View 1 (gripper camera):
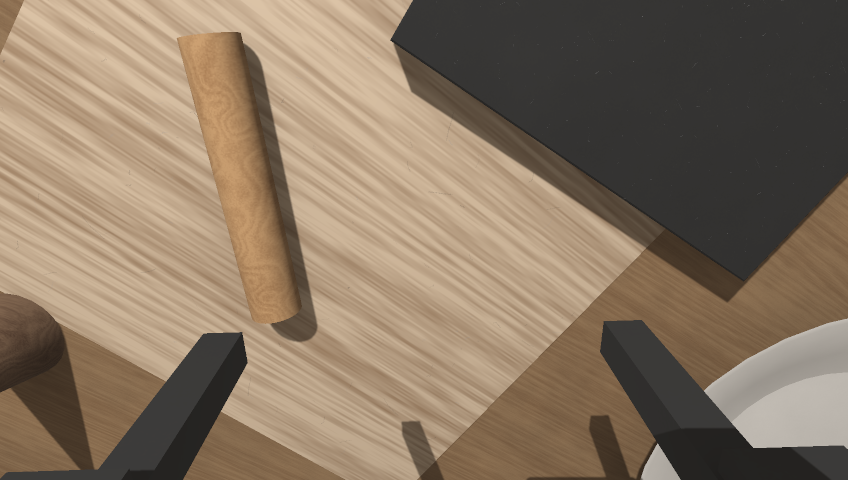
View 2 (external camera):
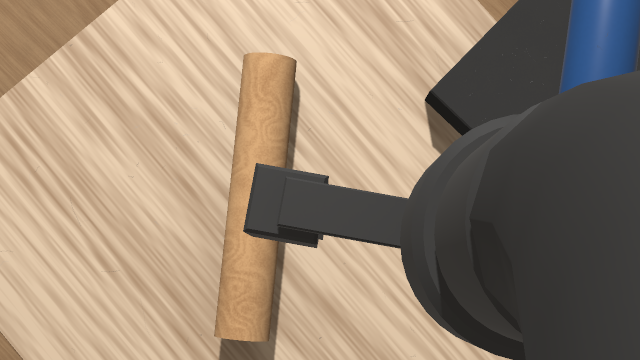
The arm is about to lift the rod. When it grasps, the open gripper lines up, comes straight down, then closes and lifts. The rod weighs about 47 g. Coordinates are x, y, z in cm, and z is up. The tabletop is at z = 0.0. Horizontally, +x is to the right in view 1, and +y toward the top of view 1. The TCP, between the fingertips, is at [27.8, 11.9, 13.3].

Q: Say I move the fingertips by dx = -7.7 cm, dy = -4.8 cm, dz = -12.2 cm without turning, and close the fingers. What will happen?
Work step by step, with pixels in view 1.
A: Open fingertips: [188, 299] and [367, 293]
Their height above the table: 1.1 cm
Way in: clear.
The fingers overlap it by 1.6 cm from their tips.
Width at the pads: 2.7 cm
Once gripped, the pads press on it about 5° from head-on.
Weight: about 47 g
Center of mass: [246, 187], 6.2 cm horizontally from the middle of where it's gripped
The pads can hold that.
Answer: It's held firmly, and lifts cleanly.
